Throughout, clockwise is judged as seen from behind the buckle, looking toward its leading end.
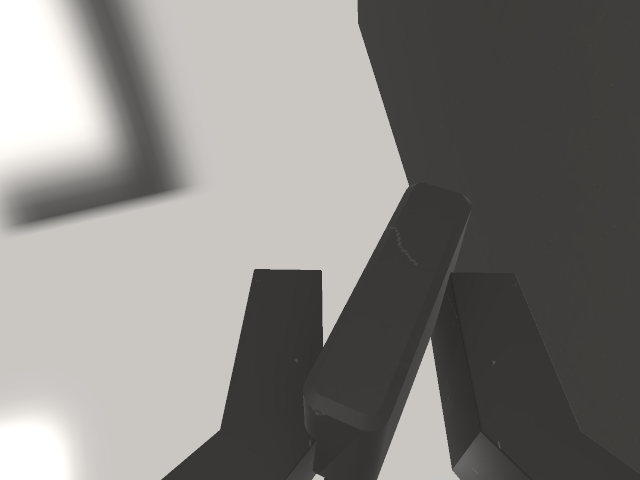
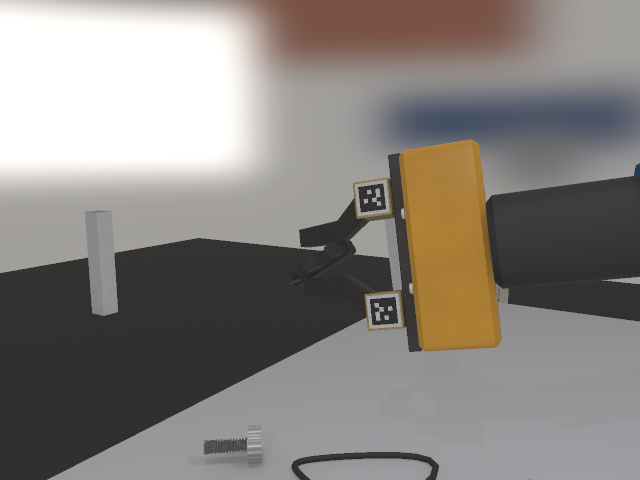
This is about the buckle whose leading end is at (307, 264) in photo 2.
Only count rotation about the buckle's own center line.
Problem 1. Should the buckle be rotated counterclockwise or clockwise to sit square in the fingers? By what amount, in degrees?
counterclockwise, 25 deg
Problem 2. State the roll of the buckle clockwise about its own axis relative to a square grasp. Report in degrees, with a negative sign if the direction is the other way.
25
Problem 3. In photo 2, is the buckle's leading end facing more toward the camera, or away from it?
toward
